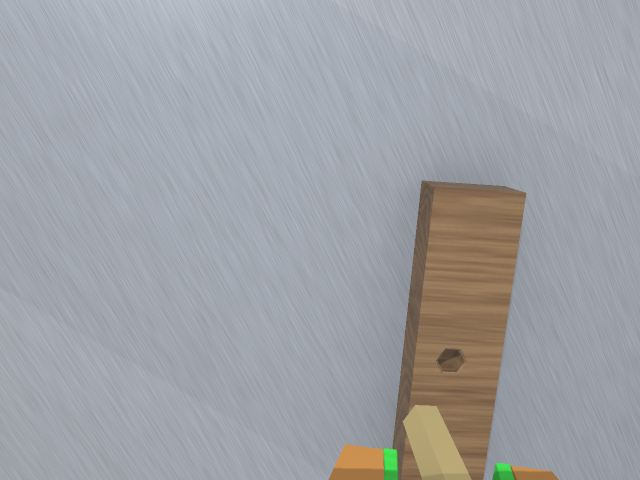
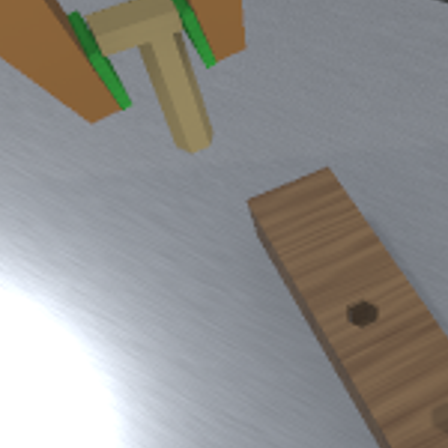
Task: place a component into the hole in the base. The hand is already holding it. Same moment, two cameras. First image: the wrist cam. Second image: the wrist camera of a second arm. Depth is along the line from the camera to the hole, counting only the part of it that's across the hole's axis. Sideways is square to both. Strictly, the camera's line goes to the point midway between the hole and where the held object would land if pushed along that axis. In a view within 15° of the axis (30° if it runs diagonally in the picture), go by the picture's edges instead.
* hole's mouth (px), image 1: [451, 361]
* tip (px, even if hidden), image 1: [423, 421]
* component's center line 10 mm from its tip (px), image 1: [435, 451]
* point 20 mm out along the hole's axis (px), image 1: [470, 392]
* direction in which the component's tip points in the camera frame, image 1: [-0.04, -0.21, 0.98]
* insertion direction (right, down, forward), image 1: [-0.04, -0.21, 0.98]
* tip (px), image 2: [195, 141]
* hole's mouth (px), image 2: [363, 312]
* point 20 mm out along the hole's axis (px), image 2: [356, 269]
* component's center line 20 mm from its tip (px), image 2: [168, 64]
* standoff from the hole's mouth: 64.2 mm
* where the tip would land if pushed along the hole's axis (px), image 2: [255, 309]
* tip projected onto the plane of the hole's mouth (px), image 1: [378, 310]

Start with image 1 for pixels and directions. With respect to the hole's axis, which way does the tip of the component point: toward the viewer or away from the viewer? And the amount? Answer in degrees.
0 degrees

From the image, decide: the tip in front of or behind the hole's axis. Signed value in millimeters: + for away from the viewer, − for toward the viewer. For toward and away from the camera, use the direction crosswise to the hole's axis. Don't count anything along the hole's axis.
-27.5

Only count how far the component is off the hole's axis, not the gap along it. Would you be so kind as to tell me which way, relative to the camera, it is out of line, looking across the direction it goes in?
Toward the camera
